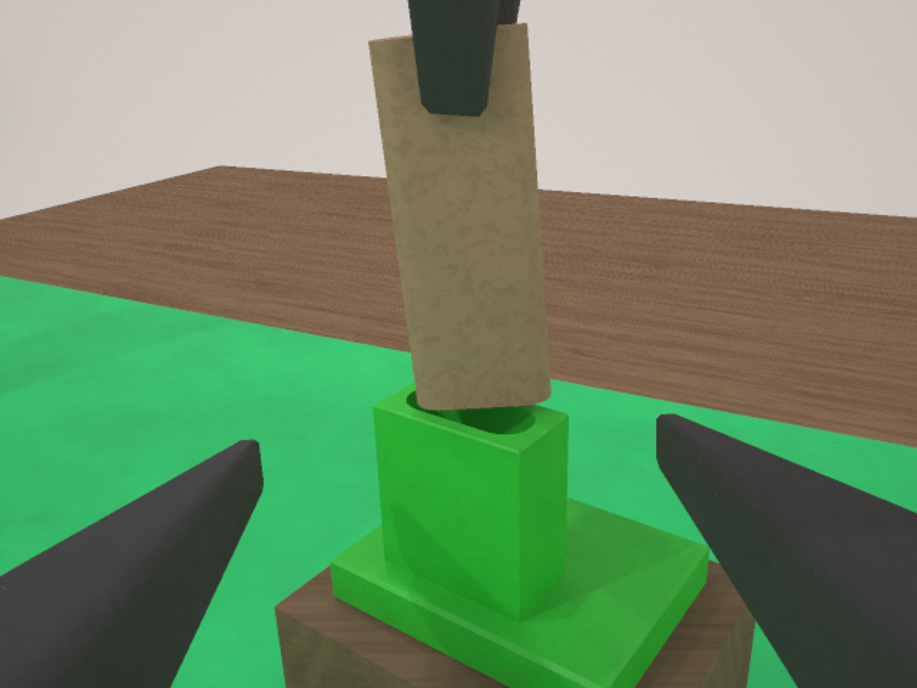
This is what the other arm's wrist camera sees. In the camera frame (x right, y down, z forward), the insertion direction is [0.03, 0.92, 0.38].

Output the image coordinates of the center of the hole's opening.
(468, 408)
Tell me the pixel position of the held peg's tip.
(483, 396)
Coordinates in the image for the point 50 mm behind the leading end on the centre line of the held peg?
(460, 162)
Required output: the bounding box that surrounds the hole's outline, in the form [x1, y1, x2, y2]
[406, 386, 534, 434]
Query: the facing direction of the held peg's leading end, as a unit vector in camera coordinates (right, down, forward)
[0.11, 0.92, 0.39]
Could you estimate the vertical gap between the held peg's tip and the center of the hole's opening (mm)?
2.1 mm
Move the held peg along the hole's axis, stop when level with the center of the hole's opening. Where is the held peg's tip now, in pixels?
(483, 404)
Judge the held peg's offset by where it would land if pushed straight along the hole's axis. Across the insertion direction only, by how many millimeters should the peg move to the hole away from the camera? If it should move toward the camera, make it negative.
-1.7 mm
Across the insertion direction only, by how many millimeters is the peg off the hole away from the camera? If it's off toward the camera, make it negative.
+1.7 mm
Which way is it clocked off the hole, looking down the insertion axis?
Counterclockwise
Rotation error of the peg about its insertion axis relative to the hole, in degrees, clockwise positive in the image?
-32
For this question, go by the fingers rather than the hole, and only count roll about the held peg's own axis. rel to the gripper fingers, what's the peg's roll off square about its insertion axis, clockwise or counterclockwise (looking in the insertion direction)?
counterclockwise
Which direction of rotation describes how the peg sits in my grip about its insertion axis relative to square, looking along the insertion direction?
Counterclockwise
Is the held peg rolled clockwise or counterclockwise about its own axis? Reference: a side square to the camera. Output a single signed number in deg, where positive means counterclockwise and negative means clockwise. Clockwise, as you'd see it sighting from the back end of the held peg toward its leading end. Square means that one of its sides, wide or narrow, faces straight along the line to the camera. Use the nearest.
-5
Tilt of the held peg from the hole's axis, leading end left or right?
right
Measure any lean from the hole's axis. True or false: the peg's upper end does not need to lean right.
false
